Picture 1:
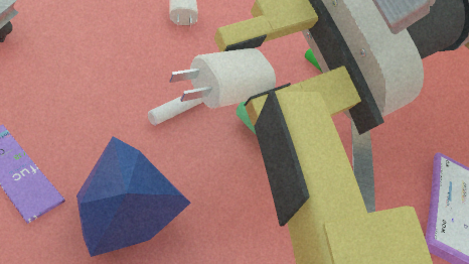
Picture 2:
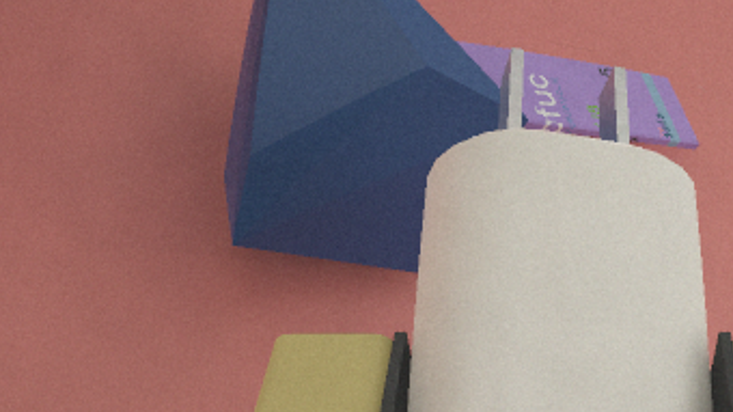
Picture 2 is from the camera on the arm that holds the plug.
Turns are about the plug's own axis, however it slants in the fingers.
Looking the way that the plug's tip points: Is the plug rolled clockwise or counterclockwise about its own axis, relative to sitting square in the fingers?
clockwise
